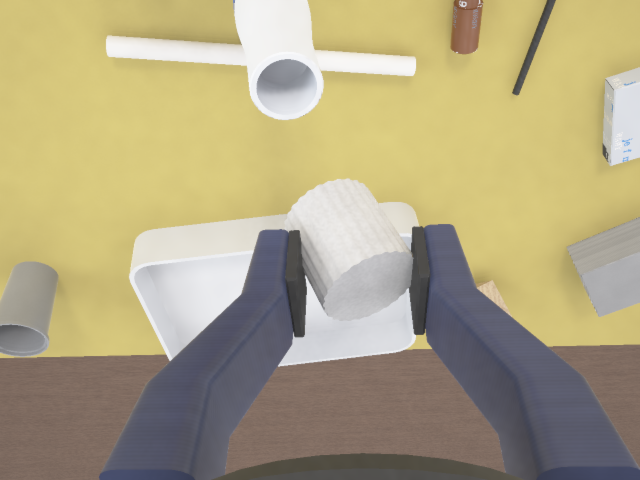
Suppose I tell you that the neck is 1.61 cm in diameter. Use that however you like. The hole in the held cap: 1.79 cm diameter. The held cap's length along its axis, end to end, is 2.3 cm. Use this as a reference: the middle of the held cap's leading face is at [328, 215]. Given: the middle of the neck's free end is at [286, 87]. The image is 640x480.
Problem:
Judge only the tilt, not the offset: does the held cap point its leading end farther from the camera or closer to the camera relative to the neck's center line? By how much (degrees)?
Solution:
closer, 10°

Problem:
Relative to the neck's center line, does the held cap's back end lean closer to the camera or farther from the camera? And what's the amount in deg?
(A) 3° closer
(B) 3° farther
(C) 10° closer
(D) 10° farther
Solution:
D
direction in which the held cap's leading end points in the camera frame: [-0.39, -0.70, 0.59]

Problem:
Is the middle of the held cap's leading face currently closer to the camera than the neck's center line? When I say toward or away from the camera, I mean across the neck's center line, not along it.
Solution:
no

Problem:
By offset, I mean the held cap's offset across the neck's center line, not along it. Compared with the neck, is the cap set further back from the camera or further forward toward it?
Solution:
Further back
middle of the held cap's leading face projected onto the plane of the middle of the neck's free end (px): [322, 189]
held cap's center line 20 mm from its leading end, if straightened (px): [342, 275]

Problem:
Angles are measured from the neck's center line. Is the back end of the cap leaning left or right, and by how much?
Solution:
Right, 14°

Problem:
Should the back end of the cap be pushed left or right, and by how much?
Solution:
Left, 14°
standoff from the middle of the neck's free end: 1.02 cm
